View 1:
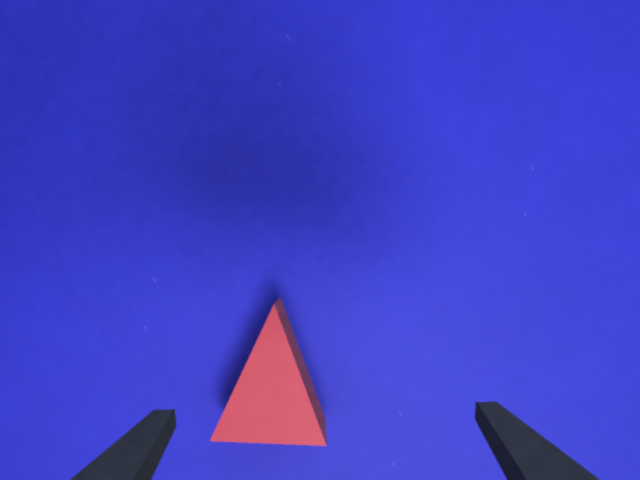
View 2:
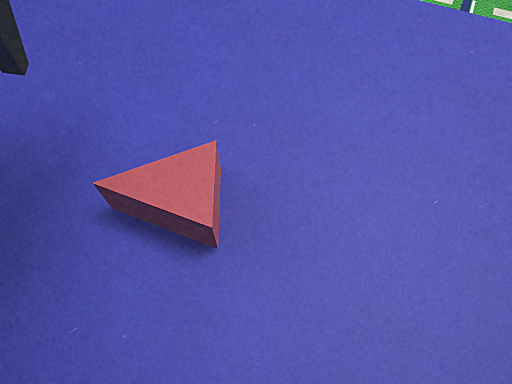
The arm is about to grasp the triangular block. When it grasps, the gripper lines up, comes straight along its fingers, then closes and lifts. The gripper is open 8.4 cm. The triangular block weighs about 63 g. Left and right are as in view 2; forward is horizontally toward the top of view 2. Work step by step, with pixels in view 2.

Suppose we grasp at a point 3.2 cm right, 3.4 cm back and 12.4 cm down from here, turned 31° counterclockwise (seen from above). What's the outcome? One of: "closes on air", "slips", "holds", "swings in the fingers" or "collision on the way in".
Open fingertips: [151, 170] and [218, 266]
Their height above the table: 0.6 cm
Way in: clear.
The fingers overlap it by 2.8 cm from their tips.
Width at the pads: 5.8 cm
Once gripped, the pads press on it about 5° from head-on.
Weight: about 63 g
Center of mass: [179, 195]
The pads can hold that.
Answer: holds
